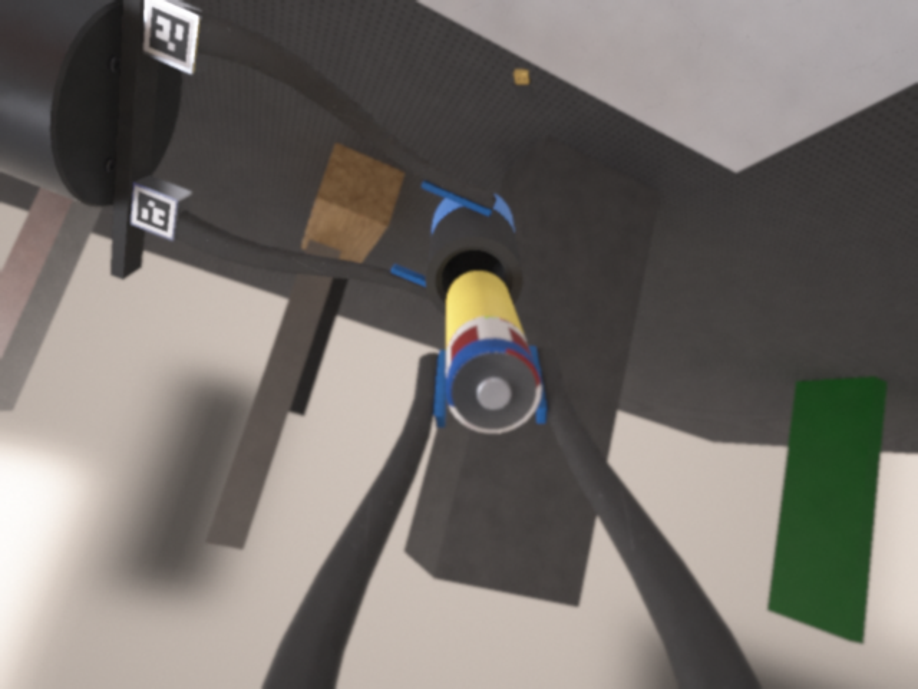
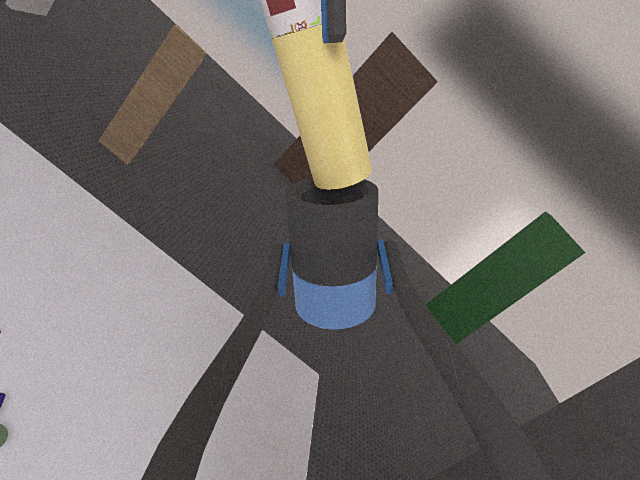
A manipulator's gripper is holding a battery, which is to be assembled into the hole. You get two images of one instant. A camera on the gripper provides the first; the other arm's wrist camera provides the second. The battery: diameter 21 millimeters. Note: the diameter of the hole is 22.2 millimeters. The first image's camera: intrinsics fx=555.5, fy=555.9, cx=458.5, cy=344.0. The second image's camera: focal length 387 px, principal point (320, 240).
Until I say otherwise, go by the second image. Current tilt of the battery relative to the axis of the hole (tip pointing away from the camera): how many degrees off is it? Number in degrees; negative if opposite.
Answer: 3.1
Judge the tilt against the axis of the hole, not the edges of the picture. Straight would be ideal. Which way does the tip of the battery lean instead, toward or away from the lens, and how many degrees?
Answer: Away from the lens, 3.1°
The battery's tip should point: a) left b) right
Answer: a
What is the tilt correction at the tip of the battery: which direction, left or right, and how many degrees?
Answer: Left, 12.4°
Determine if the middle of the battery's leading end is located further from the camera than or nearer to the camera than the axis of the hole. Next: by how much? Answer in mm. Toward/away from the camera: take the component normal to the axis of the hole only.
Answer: further, 3.3 mm
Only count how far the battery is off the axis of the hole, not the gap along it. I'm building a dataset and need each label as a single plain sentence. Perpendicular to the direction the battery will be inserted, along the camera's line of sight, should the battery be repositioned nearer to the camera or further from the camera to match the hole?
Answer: It should be repositioned nearer to the camera.
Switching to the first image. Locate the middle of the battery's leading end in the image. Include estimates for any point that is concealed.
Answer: (478, 301)
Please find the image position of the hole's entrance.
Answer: (473, 282)
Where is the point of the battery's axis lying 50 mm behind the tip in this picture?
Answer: (487, 357)
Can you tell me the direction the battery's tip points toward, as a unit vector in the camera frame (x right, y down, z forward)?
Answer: [-0.02, -0.36, 0.93]
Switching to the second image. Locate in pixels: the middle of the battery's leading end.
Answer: (343, 176)
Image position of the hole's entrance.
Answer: (331, 190)
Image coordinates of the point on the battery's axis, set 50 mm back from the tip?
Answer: (303, 21)
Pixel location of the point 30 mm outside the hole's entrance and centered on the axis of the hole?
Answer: (328, 101)
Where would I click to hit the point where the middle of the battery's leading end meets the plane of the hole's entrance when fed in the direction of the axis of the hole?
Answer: (343, 186)
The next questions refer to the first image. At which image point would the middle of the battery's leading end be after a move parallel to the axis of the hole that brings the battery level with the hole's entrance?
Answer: (477, 295)
